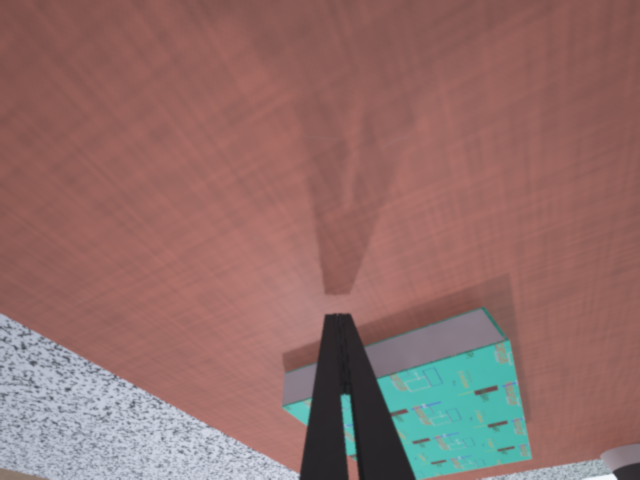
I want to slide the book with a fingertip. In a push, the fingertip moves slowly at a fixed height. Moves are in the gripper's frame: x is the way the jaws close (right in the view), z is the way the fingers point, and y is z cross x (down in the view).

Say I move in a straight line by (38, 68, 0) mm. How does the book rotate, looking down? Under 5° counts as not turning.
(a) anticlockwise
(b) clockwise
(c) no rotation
c

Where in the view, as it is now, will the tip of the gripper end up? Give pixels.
(388, 380)

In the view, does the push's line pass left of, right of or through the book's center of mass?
Through it
